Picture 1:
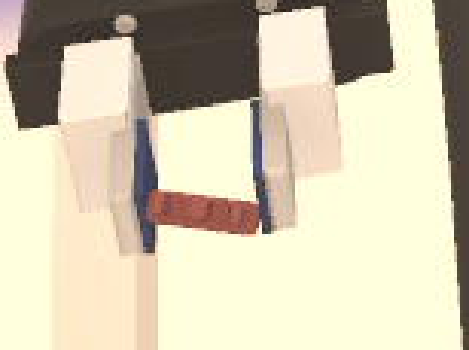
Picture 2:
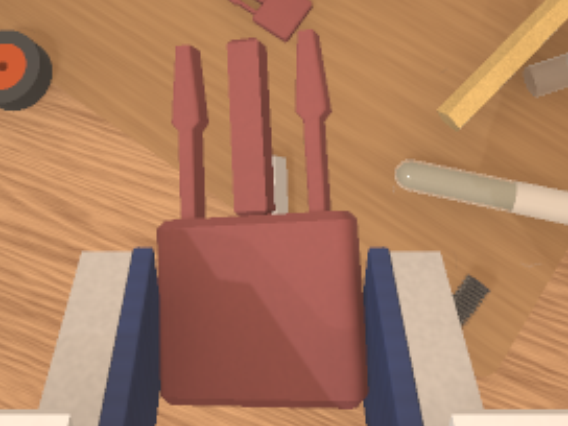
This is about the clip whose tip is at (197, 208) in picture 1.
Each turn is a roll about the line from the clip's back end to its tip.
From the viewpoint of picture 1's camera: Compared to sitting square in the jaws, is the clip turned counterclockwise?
No
